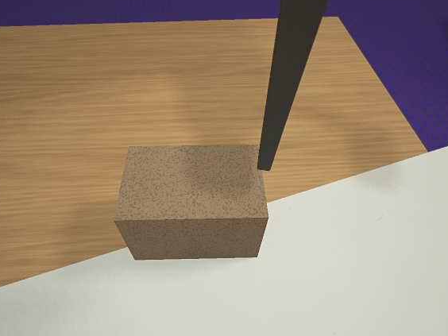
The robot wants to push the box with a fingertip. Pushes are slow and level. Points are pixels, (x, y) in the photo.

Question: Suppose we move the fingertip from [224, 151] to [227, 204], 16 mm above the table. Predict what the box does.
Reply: It slides, and turns clockwise by about 30° (seen from above).
